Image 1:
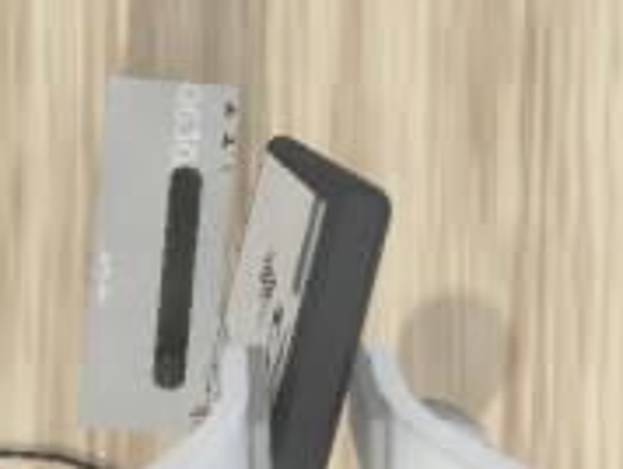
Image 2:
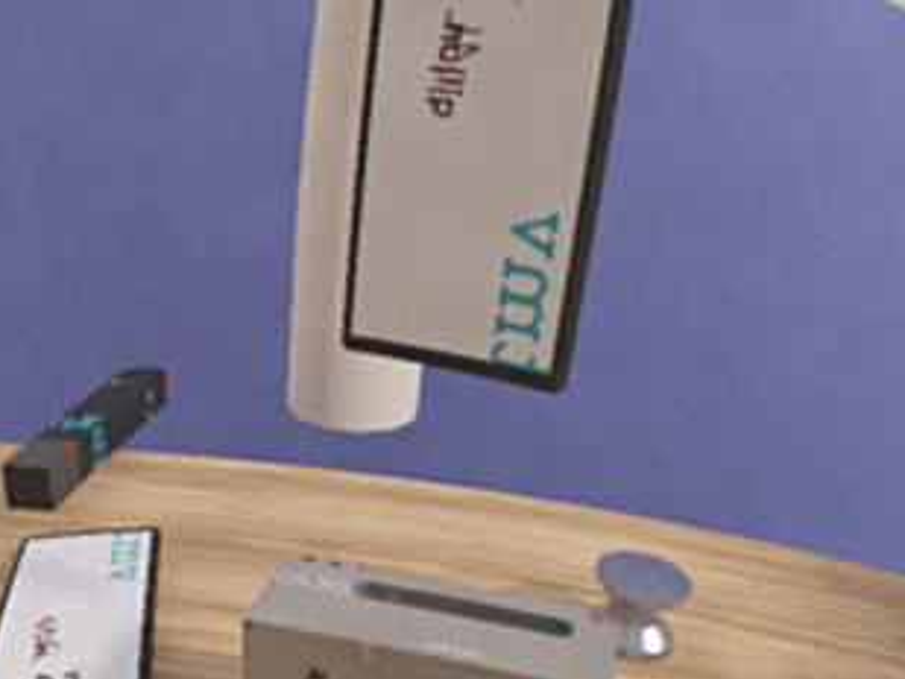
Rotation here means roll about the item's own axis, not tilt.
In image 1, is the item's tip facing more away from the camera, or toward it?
away
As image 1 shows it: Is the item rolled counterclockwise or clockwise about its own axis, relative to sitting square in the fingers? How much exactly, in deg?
clockwise, 15 degrees
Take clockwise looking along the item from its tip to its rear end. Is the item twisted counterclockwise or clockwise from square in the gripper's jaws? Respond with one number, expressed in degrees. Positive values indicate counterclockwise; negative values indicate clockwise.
15
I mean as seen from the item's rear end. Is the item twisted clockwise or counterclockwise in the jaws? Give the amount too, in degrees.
clockwise, 15 degrees
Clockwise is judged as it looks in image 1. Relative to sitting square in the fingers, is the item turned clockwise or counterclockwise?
clockwise
